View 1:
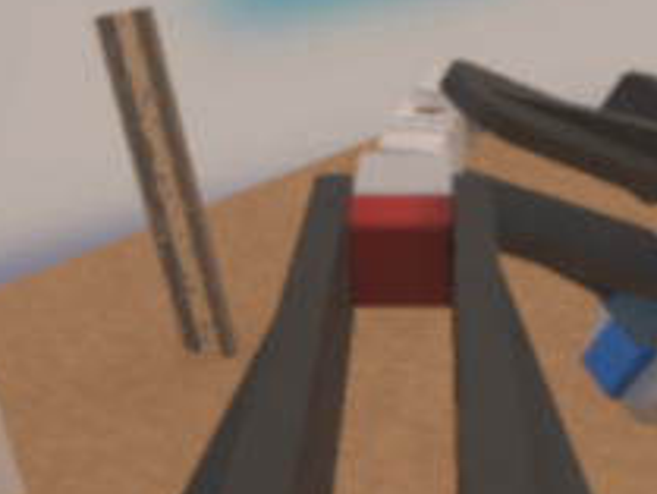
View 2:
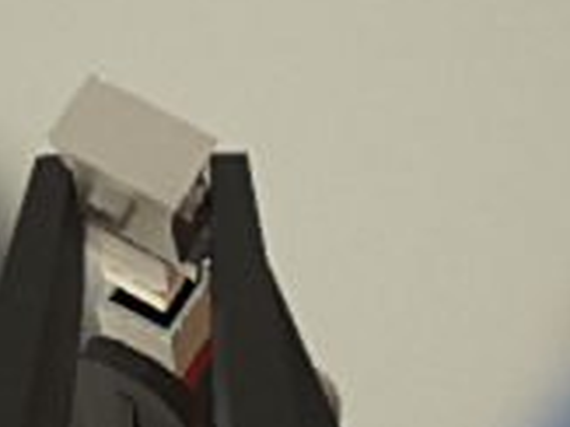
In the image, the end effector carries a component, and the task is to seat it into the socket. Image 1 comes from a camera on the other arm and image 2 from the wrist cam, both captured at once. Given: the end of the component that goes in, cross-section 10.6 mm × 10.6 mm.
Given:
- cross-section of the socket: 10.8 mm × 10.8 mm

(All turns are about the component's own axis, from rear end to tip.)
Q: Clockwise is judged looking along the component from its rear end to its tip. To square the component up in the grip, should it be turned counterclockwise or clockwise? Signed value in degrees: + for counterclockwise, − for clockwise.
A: 31
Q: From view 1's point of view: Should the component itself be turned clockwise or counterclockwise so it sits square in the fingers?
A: clockwise
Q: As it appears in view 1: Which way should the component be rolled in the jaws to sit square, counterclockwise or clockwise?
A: clockwise
